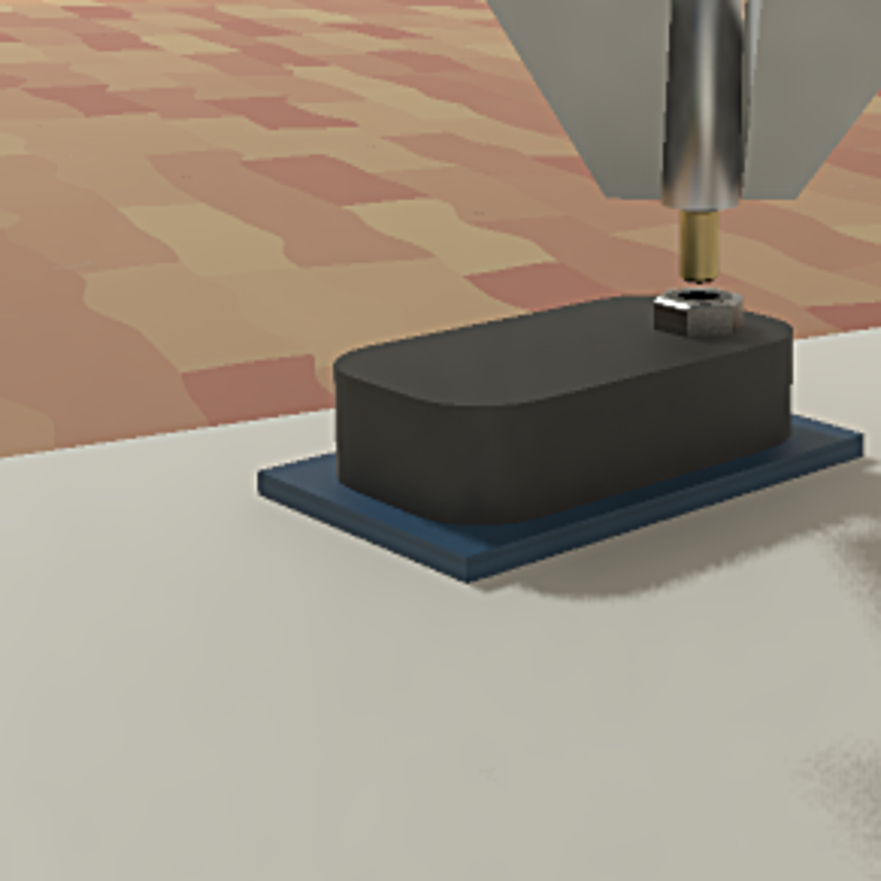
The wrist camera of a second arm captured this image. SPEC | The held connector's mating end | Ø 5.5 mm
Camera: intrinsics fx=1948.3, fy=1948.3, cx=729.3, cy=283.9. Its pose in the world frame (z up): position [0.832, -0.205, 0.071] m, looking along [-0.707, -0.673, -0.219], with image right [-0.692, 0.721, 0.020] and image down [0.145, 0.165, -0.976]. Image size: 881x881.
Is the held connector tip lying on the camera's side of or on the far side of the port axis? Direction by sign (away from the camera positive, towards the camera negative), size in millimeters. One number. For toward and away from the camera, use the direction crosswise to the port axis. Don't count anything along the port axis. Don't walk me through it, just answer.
-0.1
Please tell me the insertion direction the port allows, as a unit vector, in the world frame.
[0.00, 0.00, -1.00]
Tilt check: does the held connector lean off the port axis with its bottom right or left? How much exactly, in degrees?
0°
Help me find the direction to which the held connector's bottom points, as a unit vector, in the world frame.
[0.00, 0.00, -1.00]
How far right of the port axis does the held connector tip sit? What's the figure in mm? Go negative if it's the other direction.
-0.1
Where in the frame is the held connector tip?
(698, 280)
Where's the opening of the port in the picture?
(699, 296)
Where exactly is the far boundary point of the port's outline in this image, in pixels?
(699, 291)
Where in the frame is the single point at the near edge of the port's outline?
(699, 300)
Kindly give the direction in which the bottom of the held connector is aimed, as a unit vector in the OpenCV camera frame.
[-0.02, 0.98, 0.22]
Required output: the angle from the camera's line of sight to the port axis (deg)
77°
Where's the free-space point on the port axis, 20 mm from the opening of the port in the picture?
(701, 155)
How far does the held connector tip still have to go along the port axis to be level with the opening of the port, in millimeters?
2.2 mm
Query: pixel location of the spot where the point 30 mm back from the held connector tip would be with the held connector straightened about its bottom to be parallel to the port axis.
(702, 66)
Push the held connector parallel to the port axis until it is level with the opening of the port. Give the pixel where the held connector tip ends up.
(698, 296)
